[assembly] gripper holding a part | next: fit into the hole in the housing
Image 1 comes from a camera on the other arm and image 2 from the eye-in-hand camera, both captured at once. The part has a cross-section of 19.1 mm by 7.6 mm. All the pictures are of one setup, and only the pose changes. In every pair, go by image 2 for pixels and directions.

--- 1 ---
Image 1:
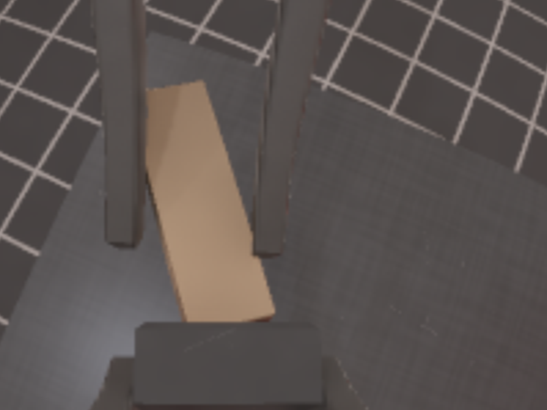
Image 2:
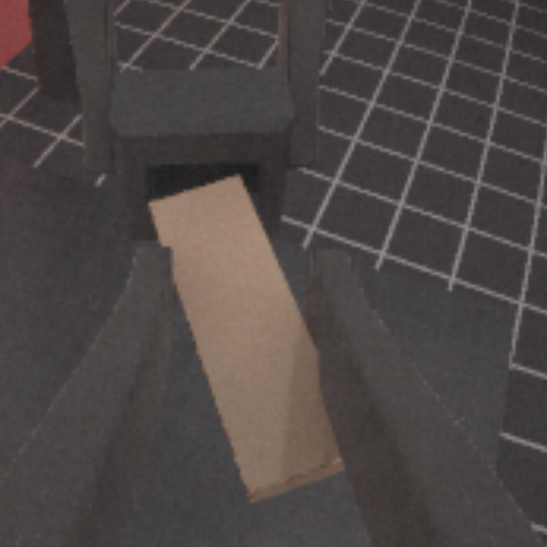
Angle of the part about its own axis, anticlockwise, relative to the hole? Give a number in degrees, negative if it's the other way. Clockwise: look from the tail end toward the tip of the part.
6

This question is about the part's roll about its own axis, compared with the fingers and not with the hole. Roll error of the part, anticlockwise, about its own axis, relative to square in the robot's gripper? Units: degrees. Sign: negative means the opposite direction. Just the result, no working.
7

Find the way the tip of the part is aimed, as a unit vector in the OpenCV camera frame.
[-0.31, -0.73, 0.61]

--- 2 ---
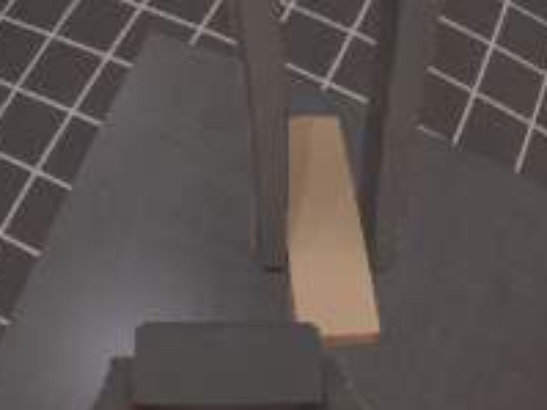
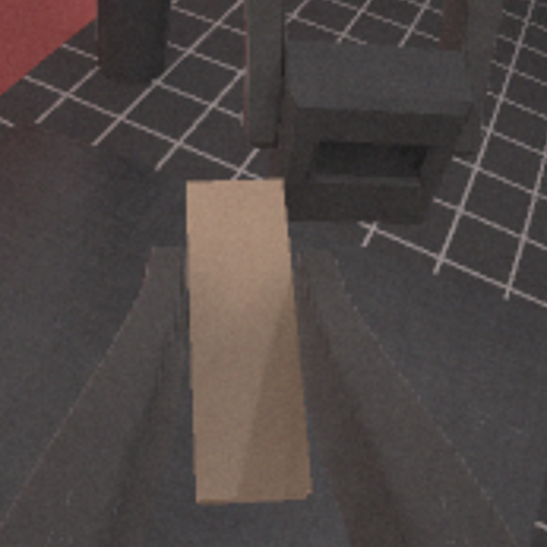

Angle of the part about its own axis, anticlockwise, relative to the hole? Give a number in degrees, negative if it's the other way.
1

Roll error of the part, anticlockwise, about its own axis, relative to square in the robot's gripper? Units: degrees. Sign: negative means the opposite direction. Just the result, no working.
0

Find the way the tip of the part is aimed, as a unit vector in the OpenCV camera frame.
[-0.05, -0.85, 0.53]

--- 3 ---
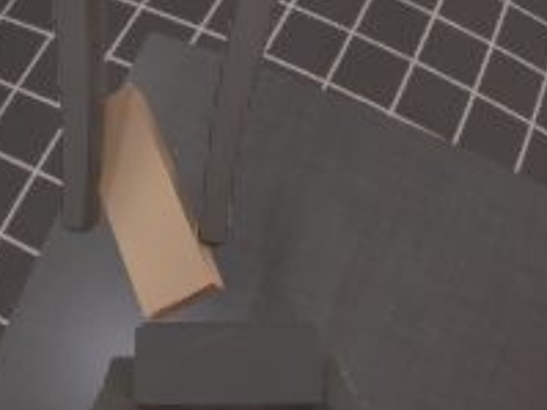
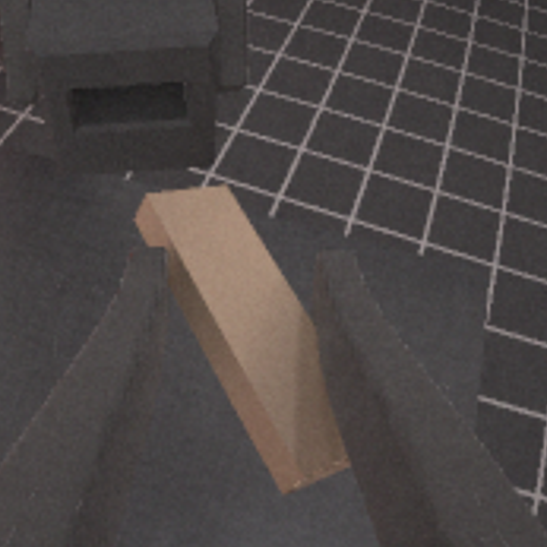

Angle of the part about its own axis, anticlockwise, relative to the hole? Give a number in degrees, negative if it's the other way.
-24

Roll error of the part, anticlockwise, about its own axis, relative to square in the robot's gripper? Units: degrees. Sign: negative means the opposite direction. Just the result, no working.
-24

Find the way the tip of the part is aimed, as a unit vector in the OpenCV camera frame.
[-0.45, -0.72, 0.52]

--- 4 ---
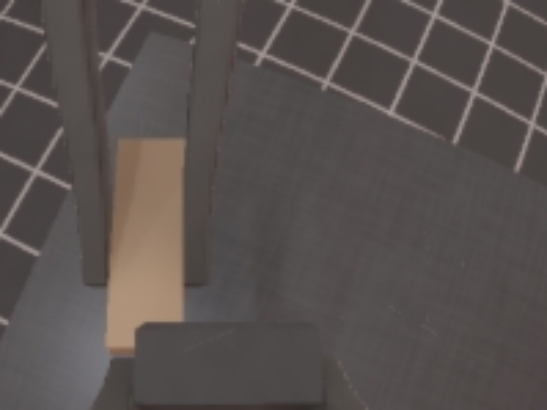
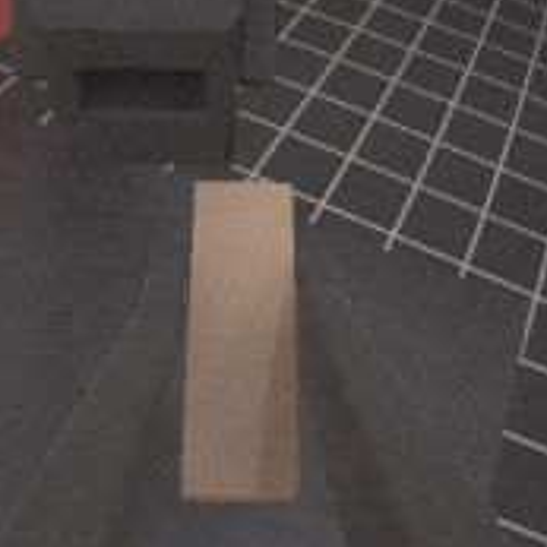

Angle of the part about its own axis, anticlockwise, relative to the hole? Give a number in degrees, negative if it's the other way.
0

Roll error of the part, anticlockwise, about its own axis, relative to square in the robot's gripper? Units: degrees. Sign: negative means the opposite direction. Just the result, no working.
0

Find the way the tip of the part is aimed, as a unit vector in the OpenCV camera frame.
[0.02, -0.82, 0.57]

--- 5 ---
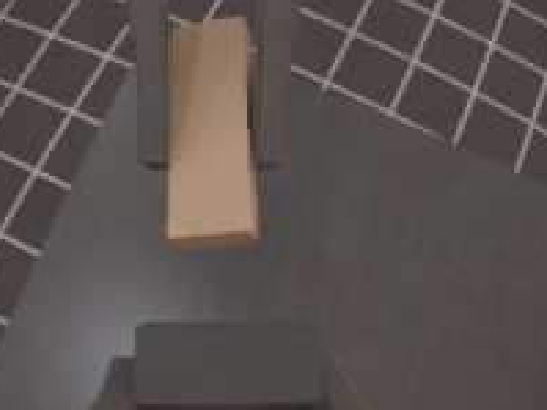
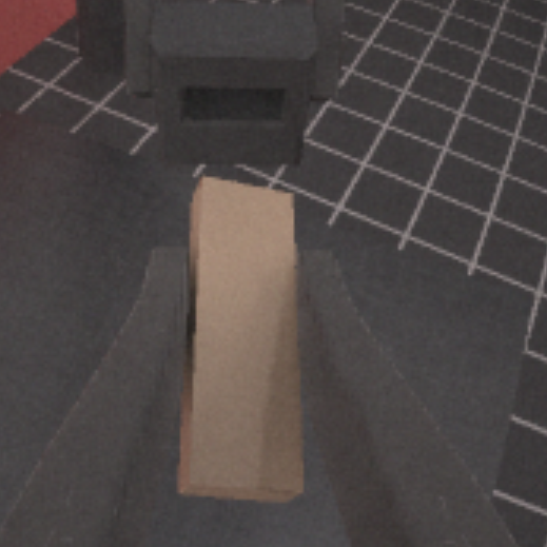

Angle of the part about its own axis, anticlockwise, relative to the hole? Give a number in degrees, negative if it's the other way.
-15

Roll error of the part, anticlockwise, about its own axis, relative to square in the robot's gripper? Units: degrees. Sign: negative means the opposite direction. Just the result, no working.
-15

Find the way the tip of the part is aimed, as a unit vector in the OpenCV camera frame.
[0.02, -0.78, 0.62]

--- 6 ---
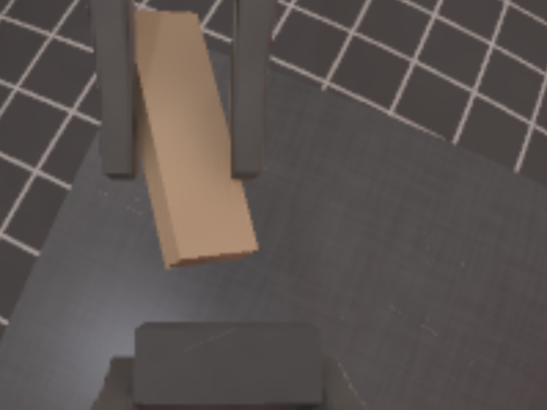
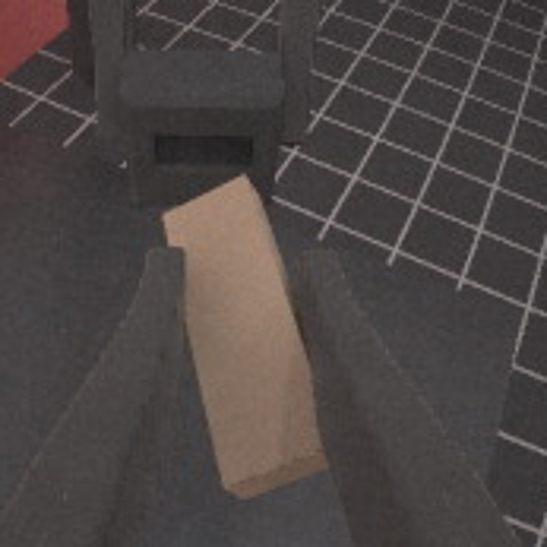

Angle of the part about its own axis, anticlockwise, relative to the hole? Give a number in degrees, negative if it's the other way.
26

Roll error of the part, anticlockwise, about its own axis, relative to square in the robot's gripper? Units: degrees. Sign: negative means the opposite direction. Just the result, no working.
27

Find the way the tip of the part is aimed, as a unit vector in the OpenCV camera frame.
[-0.21, -0.67, 0.71]
